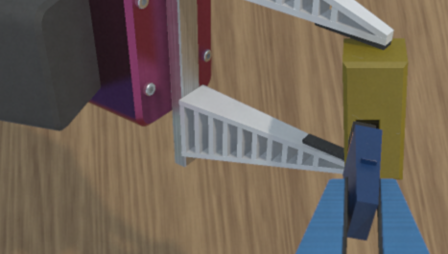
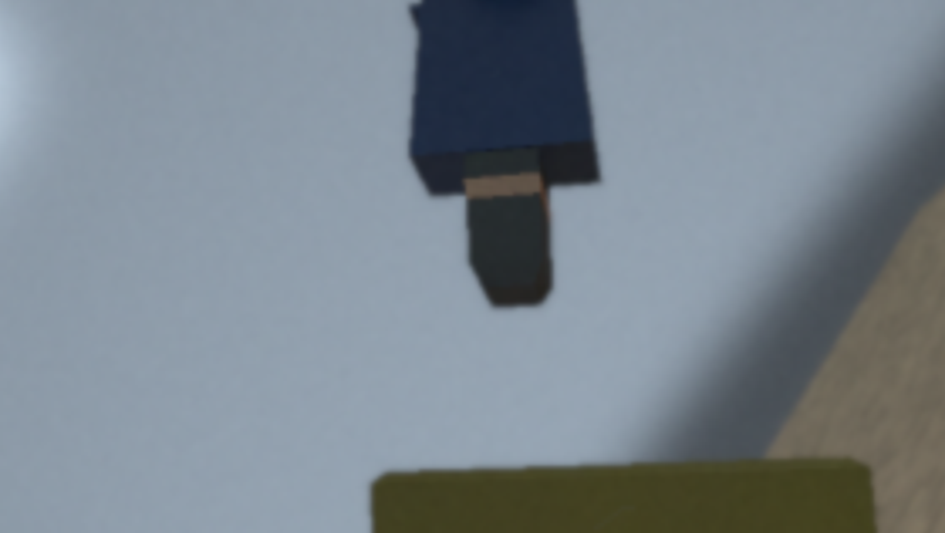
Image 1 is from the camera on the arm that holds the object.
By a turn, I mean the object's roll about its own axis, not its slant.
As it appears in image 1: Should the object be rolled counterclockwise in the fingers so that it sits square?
Yes

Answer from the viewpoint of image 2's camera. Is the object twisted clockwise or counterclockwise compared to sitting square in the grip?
Counterclockwise

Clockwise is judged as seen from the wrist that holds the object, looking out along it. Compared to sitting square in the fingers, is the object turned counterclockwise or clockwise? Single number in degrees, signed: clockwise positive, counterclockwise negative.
13

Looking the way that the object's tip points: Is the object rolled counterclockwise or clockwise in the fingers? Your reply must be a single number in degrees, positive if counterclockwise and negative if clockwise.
-13
